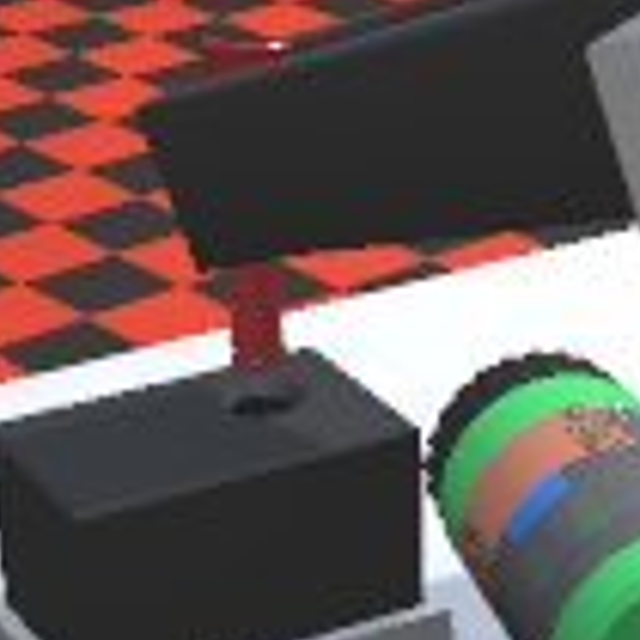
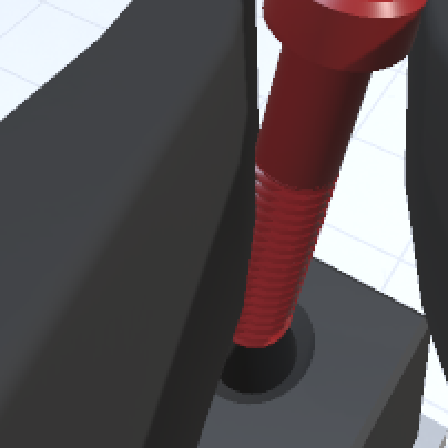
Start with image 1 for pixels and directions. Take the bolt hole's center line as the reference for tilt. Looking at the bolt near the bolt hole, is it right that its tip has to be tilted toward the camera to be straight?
No
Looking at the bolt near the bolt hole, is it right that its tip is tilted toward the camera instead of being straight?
Yes
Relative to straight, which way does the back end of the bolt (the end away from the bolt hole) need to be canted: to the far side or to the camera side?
Camera side
